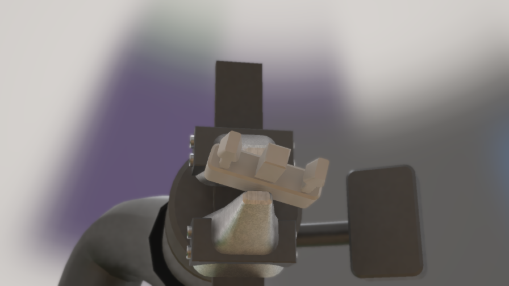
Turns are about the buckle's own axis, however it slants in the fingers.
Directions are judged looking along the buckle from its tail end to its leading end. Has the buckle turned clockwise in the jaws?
no
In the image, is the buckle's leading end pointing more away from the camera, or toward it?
toward
